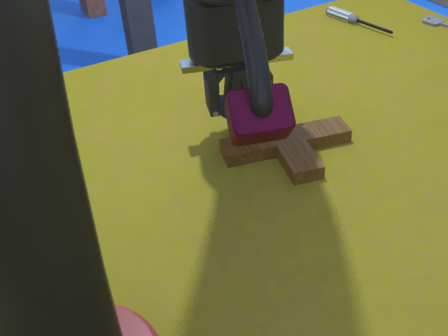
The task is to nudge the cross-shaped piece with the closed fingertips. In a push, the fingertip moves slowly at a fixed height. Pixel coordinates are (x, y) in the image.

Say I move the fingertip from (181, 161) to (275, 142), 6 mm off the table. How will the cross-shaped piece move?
It slides along with almost no turn.

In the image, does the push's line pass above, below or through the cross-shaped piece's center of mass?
Through it

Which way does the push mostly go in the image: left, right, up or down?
right
